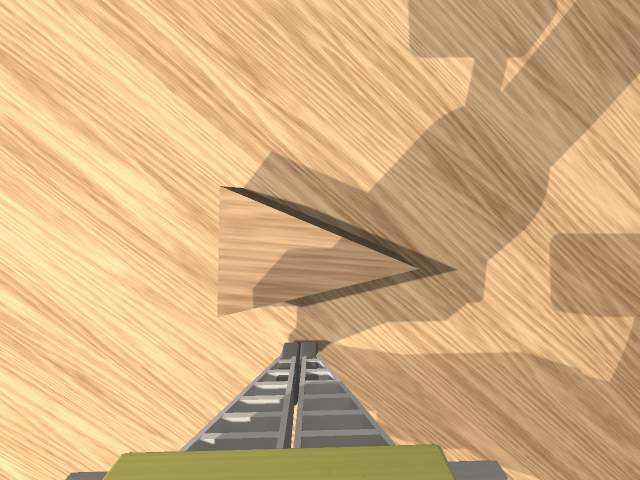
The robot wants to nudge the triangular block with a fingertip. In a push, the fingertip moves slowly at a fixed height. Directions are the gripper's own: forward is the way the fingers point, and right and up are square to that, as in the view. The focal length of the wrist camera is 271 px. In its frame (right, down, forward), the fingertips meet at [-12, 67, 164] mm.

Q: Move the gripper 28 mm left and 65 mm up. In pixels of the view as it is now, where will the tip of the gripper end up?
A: [247, 247]

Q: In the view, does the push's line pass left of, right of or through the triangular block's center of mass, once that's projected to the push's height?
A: Left of it

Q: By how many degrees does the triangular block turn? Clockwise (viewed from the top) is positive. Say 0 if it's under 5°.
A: 27
